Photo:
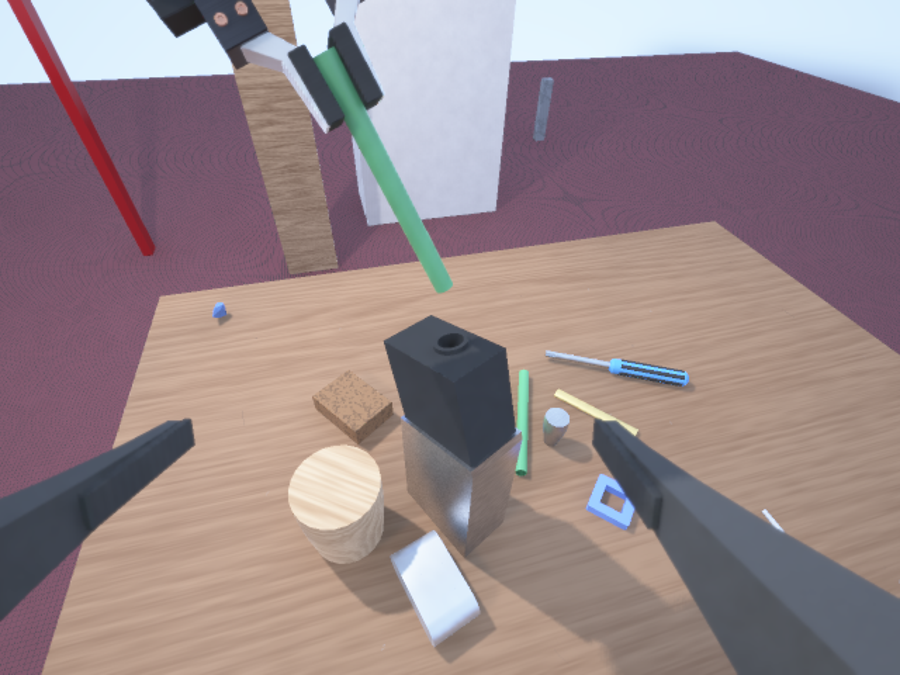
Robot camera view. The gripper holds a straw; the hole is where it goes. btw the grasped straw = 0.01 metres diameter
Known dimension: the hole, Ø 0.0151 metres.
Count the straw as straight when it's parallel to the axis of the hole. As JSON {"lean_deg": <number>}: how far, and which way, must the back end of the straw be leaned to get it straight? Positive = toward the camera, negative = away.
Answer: {"lean_deg": -4}
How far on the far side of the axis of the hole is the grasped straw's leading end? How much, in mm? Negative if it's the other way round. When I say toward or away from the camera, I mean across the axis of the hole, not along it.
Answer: 4.9
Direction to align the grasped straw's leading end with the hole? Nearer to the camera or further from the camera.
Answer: Nearer
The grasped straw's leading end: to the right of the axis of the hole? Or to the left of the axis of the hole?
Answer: Right
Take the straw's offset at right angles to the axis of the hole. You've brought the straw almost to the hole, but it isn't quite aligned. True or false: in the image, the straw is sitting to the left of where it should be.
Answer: False
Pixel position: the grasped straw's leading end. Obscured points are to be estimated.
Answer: (444, 287)
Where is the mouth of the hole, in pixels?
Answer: (450, 340)
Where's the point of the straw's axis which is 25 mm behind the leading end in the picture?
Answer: (423, 247)
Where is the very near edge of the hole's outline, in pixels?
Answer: (452, 347)
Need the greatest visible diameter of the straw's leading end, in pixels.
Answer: 19
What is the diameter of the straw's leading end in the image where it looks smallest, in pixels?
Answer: 9
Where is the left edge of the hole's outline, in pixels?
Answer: (437, 343)
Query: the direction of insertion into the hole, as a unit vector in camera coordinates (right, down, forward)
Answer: [0.16, 0.84, 0.51]
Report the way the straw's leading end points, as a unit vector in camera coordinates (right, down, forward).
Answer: [0.40, 0.73, 0.55]
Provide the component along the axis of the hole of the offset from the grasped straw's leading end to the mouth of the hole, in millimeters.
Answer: 29.8
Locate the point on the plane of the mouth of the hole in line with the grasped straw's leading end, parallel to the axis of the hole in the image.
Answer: (453, 335)
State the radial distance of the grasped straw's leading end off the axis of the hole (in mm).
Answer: 5.3
